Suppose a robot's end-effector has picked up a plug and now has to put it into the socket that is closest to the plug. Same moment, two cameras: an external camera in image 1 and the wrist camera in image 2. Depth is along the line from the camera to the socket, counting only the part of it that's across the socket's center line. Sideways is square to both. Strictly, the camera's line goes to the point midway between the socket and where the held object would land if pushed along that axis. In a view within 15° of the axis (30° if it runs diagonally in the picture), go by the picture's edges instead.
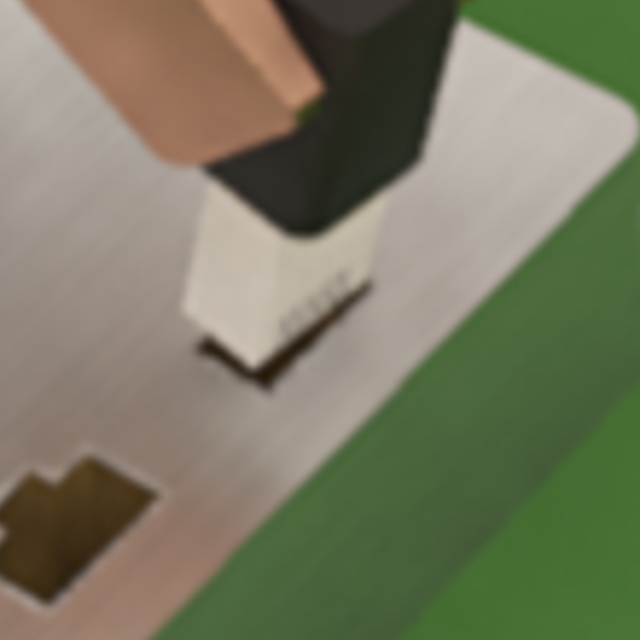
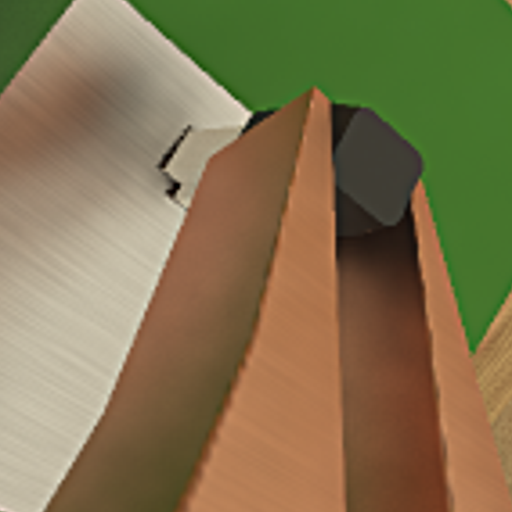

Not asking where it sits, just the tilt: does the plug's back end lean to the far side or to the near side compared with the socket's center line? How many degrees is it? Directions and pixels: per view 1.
Near side, 4°

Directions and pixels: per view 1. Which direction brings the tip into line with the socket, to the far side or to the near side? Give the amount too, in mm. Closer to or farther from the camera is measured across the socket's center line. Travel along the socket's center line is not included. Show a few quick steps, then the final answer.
View 1: tip at (273, 297), socket at (283, 317)
View 2: tip at (205, 175), socket at (202, 169)
Let g be the gap along the axis, d the offset away from view 1's camera, and s the offset to the right in view 1
s ≈ -0.5 mm
In view 1 it looks 1.5 mm out along the axis: 0.67 g + 0.74 d = 1.5
In view 2 it looks 0.7 mm out along the axis: 0.56 g - 0.69 d - 0.46 s = 0.7
Solving: g = 1.6 mm, d = 0.6 mm
Answer: Near side, 0.6 mm
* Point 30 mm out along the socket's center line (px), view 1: (232, 9)
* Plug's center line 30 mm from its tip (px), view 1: (341, 3)
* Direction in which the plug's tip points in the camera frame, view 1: [-0.23, 0.60, 0.77]
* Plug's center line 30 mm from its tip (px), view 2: (350, 168)
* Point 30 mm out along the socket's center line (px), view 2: (339, 227)
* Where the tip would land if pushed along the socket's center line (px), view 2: (199, 173)
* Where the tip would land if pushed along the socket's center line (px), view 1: (276, 312)

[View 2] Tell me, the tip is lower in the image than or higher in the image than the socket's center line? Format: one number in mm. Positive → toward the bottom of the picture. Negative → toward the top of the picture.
0.7
